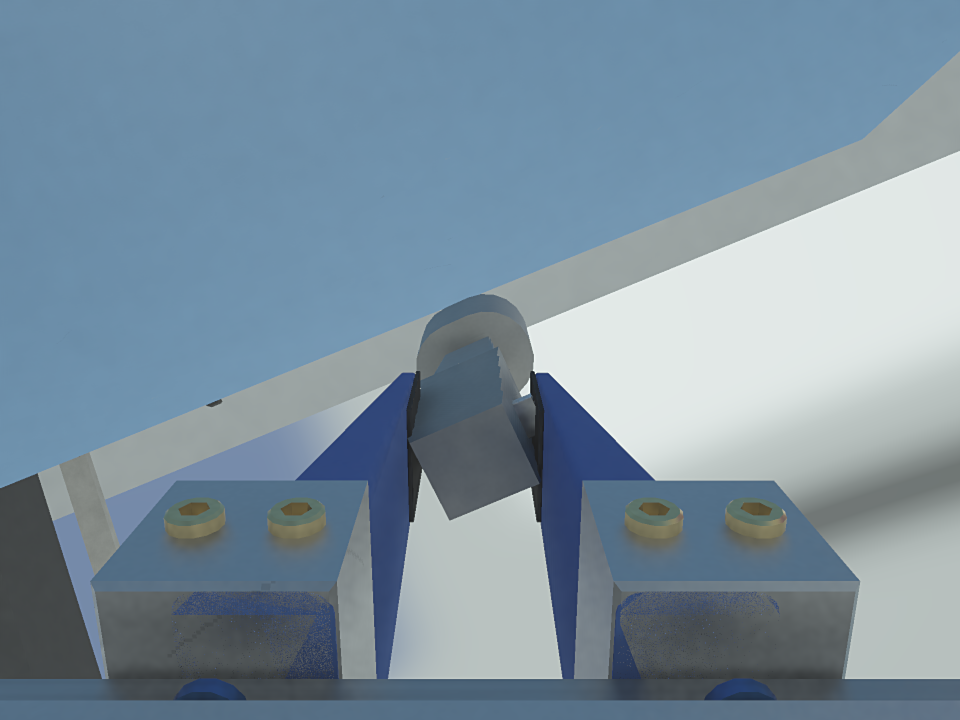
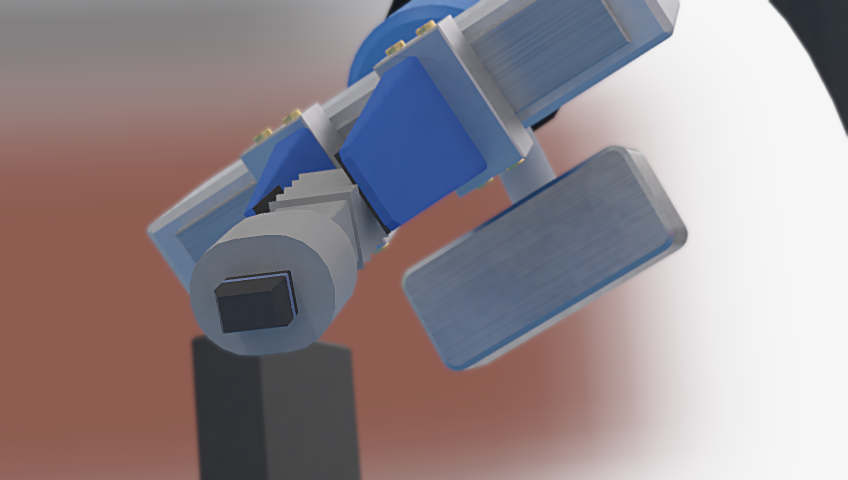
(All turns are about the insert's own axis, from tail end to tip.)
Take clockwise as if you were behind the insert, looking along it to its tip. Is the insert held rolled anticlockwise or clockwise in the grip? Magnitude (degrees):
Anticlockwise, 24 degrees

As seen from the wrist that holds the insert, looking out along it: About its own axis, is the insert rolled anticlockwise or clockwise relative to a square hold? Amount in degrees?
Anticlockwise, 24 degrees
